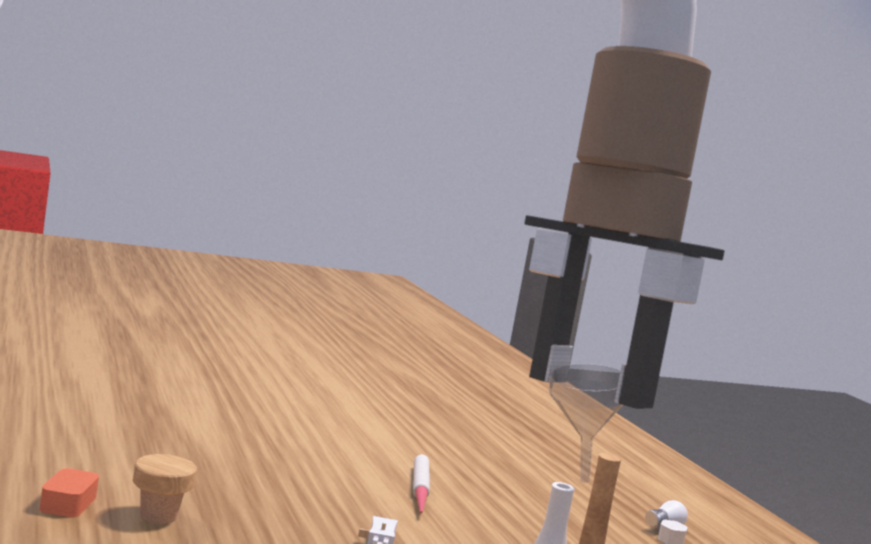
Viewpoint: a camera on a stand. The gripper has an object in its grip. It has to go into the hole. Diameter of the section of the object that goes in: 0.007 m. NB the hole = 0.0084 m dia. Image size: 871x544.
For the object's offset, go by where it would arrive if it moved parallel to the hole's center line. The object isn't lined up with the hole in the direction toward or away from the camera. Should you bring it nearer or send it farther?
Nearer
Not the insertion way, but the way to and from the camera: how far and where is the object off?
6.2 mm too far from the camera
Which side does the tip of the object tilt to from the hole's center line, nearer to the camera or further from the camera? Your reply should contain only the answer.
Further
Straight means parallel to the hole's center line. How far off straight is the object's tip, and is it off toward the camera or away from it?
8°, away from the camera
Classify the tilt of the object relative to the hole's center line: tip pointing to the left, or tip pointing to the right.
Right
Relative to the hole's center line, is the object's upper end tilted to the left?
Yes
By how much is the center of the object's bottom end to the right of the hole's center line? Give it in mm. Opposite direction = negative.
11.3
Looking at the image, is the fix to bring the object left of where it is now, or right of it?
The fix is to bring it left.
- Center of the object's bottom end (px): (584, 480)
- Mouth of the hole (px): (563, 486)
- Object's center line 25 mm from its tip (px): (586, 440)
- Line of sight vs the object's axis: 65°
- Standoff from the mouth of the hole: 4.1 mm
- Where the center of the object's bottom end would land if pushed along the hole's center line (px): (583, 487)
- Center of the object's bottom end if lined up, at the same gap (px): (564, 479)
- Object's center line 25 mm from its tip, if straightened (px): (593, 439)
